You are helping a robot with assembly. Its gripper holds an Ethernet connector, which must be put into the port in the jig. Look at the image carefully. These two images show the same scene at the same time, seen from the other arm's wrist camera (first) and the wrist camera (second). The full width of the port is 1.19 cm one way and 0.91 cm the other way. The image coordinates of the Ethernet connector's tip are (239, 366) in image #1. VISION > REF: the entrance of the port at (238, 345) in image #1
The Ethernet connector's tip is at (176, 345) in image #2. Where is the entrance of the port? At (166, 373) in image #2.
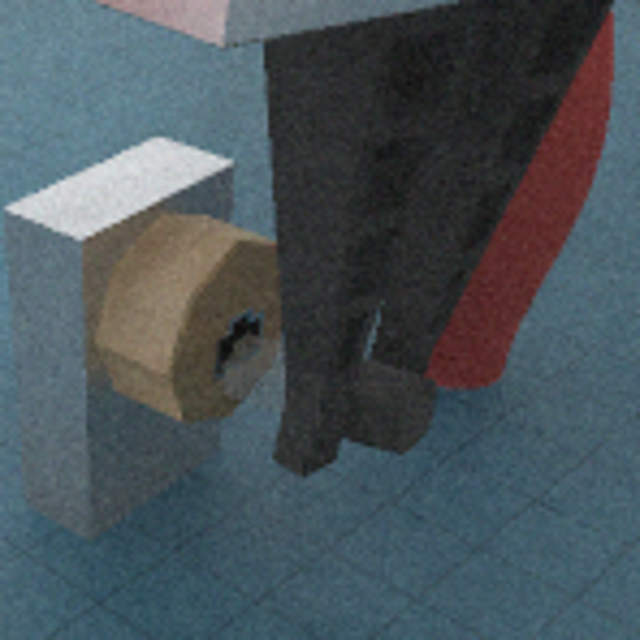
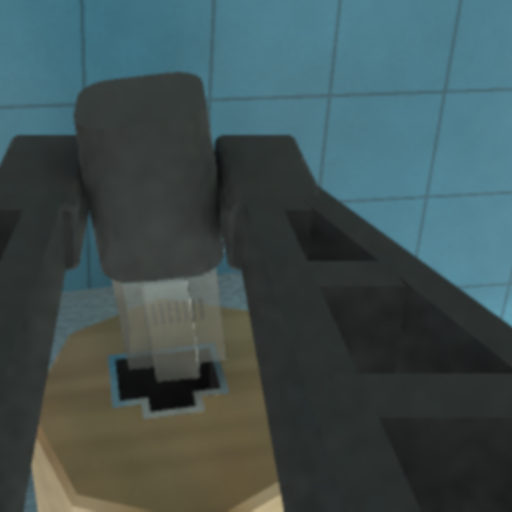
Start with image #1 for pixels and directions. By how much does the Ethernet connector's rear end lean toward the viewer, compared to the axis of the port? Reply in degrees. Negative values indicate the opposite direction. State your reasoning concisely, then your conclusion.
If it were straight, the Ethernet connector would be seen about 60° from end-on
It's seen about 62° from end-on
Its rear end leans 62 - 60 = 2° away from the viewer, so its leading end points toward the viewer
=> -2
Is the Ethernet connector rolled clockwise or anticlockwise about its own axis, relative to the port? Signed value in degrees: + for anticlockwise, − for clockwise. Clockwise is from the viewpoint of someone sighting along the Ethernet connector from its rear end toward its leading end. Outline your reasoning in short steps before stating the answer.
Across its leading end, its midline runs from (238, 388) to (241, 343)
Matched to the port, that would run from (240, 387) to (239, 344)
So it's rolled about 7° clockwise
=> -7
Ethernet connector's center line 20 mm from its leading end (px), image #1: (340, 394)
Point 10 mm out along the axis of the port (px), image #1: (284, 365)
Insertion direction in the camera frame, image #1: [-0.75, -0.42, 0.52]
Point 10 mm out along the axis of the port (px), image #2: (163, 305)
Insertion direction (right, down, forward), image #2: [0.04, 0.93, 0.38]
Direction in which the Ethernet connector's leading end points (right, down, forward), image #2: [0.12, 0.88, 0.45]
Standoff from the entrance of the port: 1.8 mm
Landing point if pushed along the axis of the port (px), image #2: (177, 356)
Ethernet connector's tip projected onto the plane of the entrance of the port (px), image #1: (232, 362)
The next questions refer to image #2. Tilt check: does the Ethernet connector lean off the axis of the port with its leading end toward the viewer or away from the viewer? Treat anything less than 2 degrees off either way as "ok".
Away
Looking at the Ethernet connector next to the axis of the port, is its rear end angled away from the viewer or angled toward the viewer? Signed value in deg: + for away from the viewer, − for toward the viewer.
-5
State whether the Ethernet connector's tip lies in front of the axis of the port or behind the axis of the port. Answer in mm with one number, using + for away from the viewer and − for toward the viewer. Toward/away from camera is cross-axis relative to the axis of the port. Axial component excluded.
2.9
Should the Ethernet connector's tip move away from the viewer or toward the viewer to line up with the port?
Toward
